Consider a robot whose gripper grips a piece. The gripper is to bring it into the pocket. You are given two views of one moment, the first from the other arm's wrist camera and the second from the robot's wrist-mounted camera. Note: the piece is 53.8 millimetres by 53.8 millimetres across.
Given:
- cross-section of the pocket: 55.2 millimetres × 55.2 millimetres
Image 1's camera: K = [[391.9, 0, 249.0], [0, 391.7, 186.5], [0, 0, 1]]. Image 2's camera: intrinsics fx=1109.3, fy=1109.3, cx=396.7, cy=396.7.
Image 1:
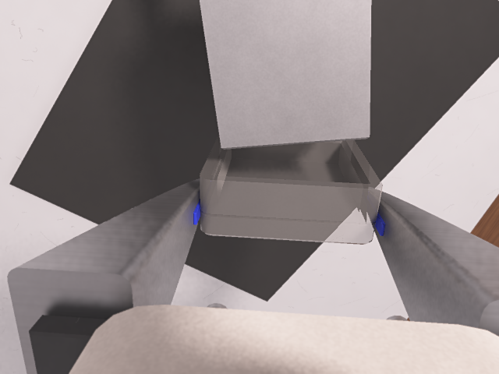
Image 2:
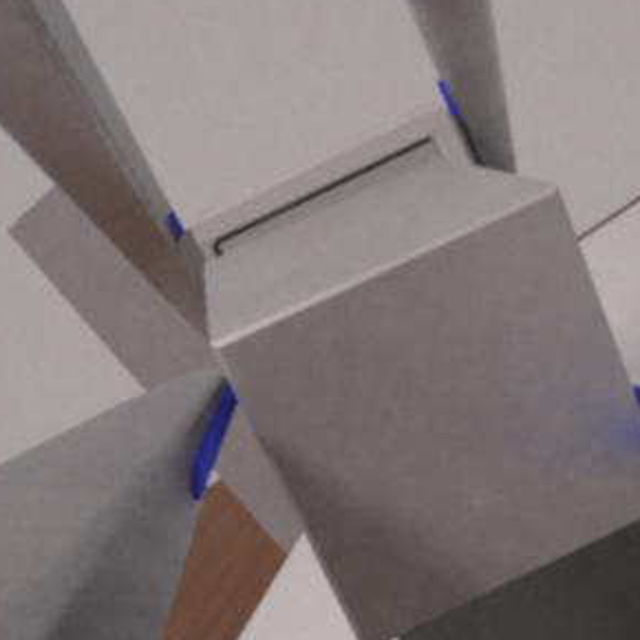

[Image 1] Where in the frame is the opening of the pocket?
[287, 154]

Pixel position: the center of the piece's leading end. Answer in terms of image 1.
[293, 125]

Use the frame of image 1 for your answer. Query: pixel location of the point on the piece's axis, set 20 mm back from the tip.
[290, 77]

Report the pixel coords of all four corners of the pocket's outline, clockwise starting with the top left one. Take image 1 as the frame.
[231, 133], [341, 139], [364, 181], [217, 173]

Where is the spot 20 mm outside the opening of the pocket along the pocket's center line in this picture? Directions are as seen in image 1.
[291, 108]

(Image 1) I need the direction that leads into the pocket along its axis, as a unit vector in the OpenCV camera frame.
[-0.03, 0.92, 0.40]

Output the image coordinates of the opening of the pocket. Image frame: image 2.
[375, 305]

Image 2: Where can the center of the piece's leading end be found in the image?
[371, 323]

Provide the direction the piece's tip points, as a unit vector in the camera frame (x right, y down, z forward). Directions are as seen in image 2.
[-0.18, -0.25, 0.95]

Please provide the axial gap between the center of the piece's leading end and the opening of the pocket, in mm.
13.0

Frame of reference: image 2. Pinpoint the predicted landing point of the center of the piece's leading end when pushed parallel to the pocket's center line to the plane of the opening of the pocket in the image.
[369, 309]

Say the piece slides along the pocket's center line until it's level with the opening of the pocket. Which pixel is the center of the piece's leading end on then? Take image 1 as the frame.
[291, 154]

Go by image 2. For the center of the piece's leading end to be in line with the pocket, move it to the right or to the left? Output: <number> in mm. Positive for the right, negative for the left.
1.3

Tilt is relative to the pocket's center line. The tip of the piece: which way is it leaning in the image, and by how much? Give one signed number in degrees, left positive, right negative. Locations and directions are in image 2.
7°

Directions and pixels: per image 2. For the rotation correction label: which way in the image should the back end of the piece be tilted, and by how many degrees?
Left, 7°

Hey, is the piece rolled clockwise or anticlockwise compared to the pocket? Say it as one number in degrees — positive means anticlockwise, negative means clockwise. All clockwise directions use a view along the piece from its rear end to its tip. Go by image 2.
-2

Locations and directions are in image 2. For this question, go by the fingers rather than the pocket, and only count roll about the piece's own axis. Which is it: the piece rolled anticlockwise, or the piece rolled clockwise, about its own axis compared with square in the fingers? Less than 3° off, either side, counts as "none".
Anticlockwise

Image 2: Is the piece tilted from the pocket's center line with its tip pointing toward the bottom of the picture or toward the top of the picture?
Down

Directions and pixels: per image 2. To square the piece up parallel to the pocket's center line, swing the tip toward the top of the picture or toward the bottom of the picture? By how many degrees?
4° up

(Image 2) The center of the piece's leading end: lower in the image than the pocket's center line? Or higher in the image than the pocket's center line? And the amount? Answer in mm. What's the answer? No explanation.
0.8 mm lower

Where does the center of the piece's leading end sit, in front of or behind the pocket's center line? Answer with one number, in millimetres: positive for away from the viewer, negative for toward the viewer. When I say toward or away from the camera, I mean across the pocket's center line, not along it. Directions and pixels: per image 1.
0.2

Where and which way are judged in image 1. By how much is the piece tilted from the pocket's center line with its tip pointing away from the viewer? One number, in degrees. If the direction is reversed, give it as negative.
1

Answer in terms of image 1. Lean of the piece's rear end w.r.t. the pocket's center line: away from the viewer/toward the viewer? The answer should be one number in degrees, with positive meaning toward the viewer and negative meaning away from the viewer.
1
